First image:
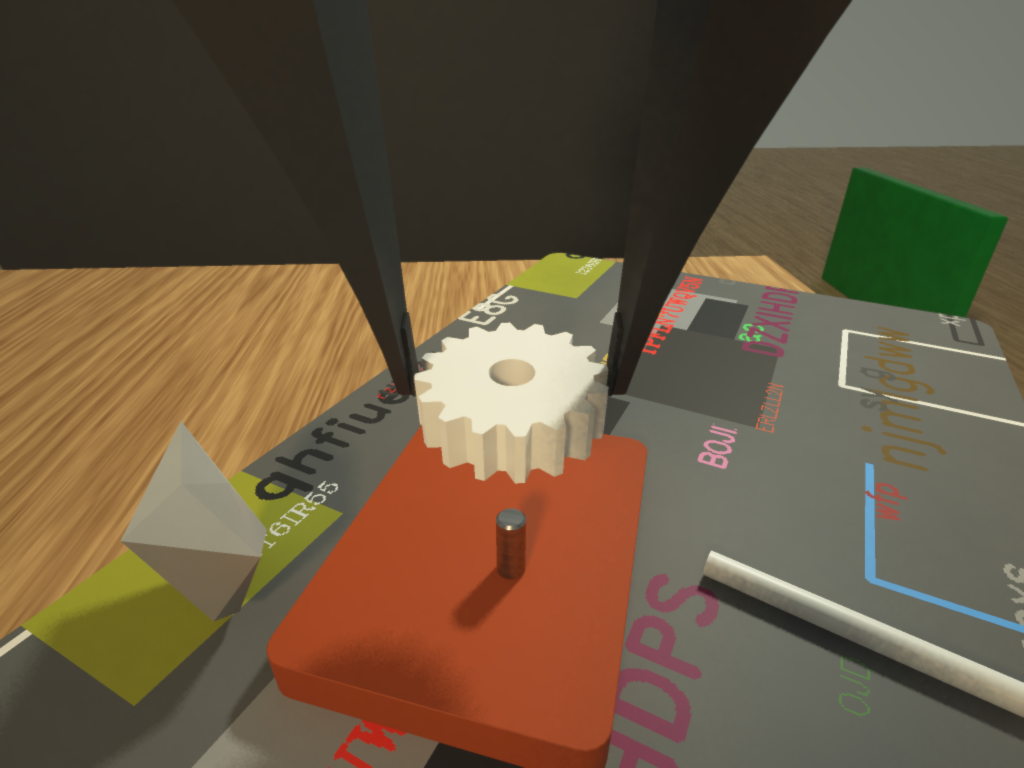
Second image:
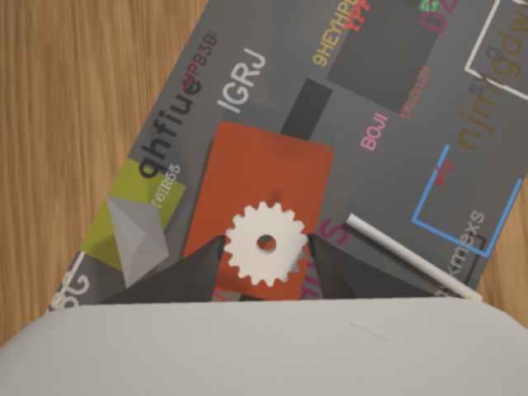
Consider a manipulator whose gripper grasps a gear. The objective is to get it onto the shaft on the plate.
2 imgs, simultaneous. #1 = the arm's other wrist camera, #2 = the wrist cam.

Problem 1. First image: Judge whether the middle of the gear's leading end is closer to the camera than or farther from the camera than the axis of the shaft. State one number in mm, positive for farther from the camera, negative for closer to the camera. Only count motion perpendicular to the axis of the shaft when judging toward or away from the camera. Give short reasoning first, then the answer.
Leading end at (512, 416), shaft at (511, 517)
Gap along the axis ≈ 32.9 mm
Pushed straight on, it lands at (512, 518)
Its miss has a component of 1.3 px closer to the camera
Scale that way ≈ 2.65 px/mm
Offset = 1.3 / 2.65 = 0.5 mm
Answer: -0.5
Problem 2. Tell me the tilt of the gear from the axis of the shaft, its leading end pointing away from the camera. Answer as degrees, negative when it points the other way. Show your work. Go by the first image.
If it were straight, the gear would be seen about 56° from end-on
It's seen about 50° from end-on
Its tail end leans 56 - 50 = 6° closer to the camera, so its leading end points farther from the camera
Answer: 6
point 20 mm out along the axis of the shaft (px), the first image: (510, 457)
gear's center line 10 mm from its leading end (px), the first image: (512, 382)
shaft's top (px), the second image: (265, 236)
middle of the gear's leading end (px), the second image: (266, 240)
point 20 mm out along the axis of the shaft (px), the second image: (265, 238)
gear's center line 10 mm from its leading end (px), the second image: (266, 243)
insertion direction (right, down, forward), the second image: [0.00, 0.07, 1.00]
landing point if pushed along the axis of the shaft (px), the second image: (266, 237)
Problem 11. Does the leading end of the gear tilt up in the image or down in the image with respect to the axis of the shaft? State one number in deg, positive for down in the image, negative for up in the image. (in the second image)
-6
